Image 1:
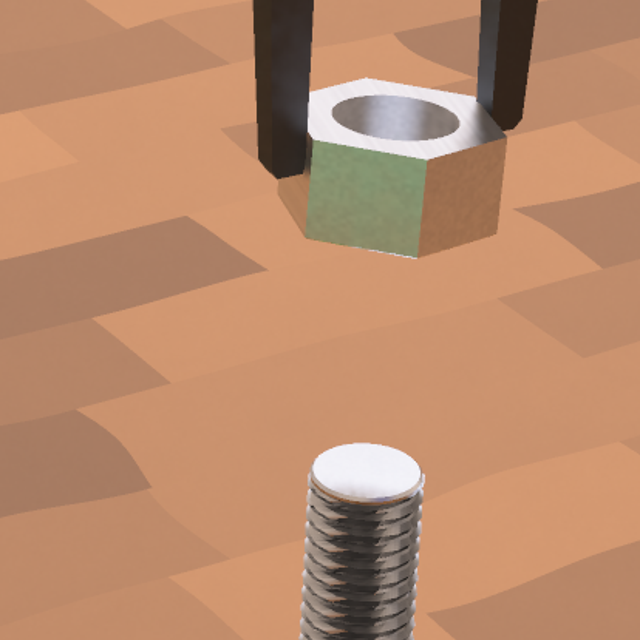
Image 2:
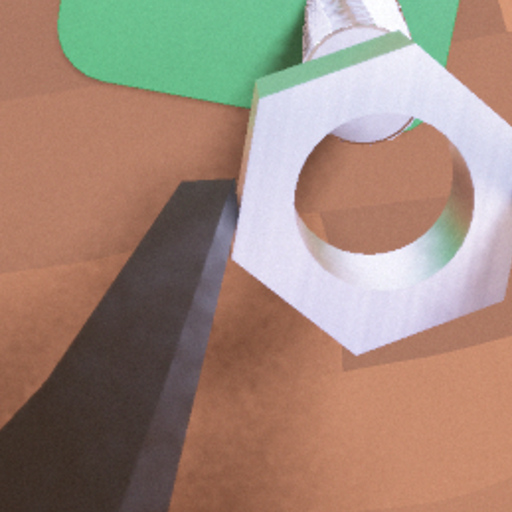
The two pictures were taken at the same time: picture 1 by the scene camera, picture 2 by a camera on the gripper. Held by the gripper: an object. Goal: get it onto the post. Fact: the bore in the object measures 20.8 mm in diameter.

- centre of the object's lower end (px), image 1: (386, 215)
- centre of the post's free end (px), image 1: (366, 470)
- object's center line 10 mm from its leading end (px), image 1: (391, 158)
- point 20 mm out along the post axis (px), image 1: (373, 366)
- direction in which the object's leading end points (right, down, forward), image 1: [-0.09, 0.93, 0.36]
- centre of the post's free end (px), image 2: (363, 85)
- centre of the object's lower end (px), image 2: (371, 174)
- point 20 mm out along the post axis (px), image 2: (366, 112)
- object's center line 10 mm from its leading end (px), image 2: (379, 190)
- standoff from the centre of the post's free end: 49 mm
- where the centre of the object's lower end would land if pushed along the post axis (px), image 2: (361, 97)
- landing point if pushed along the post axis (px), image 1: (370, 476)
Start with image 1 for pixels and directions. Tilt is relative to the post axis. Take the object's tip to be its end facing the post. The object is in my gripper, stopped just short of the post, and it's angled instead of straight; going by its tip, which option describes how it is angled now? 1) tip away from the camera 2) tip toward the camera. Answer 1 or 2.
2
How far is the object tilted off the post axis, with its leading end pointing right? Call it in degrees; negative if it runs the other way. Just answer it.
-2
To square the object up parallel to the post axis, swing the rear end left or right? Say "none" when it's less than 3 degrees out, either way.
none
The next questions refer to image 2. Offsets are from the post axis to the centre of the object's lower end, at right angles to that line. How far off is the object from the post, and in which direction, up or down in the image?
2 mm down
